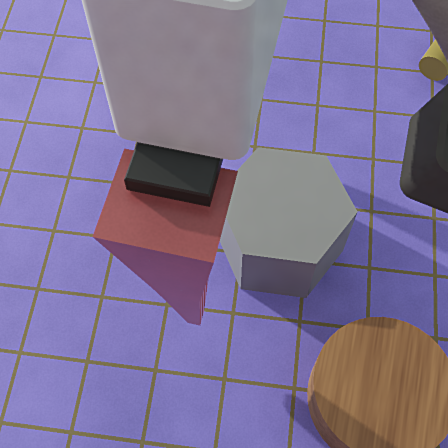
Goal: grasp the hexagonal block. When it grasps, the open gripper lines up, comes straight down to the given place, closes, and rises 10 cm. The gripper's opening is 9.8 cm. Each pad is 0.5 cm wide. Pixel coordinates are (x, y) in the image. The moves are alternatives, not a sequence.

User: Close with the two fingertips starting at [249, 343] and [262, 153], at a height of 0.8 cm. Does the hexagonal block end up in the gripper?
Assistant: Yes

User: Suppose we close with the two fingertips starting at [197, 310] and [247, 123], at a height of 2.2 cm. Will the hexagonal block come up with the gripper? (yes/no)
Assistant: no

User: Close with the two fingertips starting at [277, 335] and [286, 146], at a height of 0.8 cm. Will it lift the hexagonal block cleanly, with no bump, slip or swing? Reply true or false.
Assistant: true

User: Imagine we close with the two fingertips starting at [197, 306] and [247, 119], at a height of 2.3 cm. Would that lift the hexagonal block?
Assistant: No.

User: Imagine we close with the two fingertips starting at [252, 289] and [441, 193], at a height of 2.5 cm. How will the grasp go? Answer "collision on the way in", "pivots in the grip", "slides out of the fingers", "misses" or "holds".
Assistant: slides out of the fingers

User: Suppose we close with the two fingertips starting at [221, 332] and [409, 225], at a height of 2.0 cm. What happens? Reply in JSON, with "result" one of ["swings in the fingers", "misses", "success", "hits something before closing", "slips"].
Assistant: {"result": "slips"}

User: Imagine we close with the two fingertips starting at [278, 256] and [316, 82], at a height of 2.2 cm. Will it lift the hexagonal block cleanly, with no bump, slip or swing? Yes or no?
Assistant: No
